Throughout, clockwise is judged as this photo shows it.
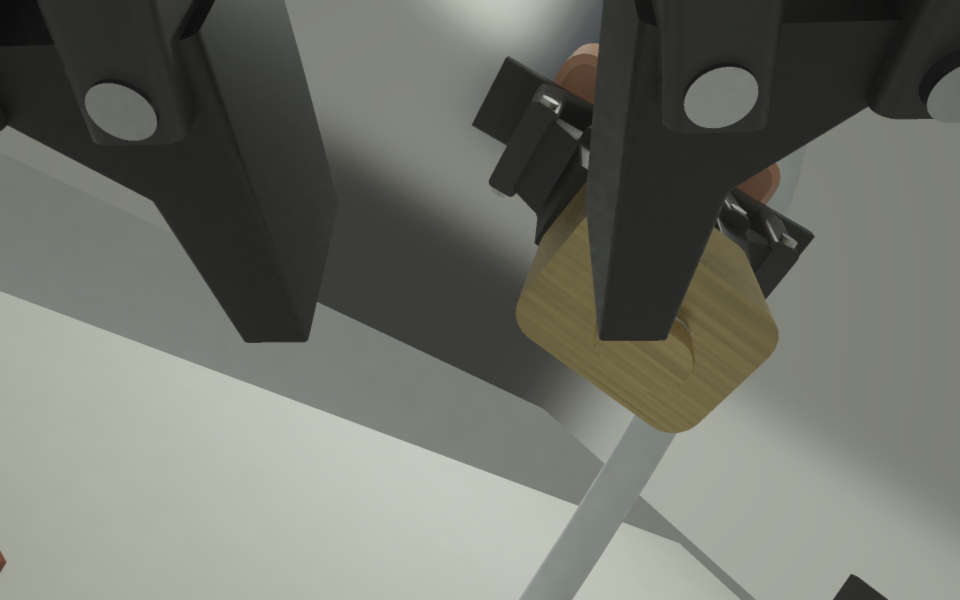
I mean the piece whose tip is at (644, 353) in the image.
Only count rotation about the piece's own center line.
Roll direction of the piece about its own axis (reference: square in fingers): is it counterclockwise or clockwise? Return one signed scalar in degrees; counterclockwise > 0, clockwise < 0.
-7

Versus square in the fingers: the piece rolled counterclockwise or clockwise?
Clockwise
